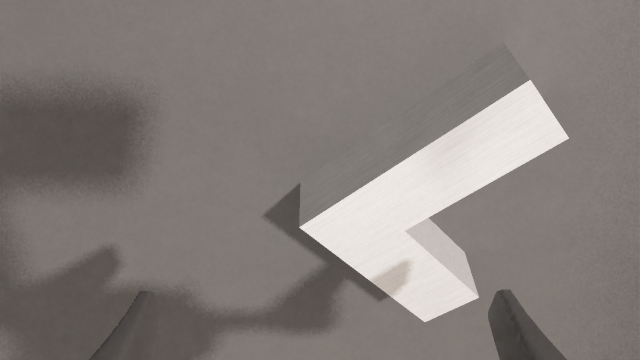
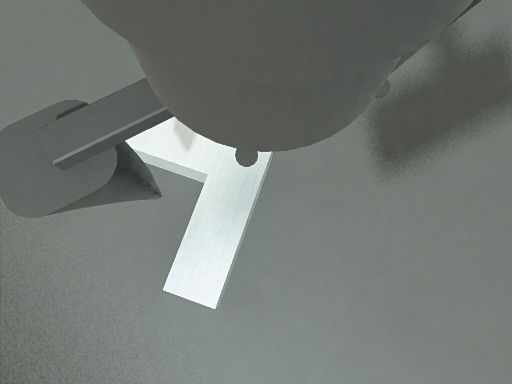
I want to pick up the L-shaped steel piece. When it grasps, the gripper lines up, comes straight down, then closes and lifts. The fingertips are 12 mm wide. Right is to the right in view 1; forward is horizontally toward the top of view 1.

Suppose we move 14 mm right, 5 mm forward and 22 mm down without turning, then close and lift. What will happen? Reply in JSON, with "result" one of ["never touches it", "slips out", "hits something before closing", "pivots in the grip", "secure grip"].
{"result": "never touches it"}

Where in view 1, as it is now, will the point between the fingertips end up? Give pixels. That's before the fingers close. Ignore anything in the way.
[376, 225]
